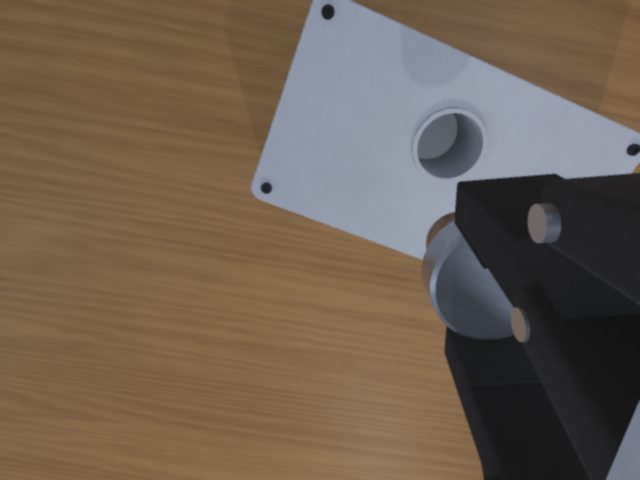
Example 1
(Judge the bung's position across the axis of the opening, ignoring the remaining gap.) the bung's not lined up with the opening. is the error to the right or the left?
to the left
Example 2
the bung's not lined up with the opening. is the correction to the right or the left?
to the right
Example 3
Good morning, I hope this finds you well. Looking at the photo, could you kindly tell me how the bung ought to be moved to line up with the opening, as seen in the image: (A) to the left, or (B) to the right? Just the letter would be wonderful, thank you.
B
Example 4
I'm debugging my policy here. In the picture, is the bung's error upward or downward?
Downward
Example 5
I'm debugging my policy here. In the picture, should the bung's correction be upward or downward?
Upward
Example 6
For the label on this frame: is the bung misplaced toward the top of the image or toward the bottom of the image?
Bottom
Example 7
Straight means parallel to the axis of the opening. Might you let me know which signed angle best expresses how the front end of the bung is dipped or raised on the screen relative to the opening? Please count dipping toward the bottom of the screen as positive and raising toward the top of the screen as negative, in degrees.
+5°
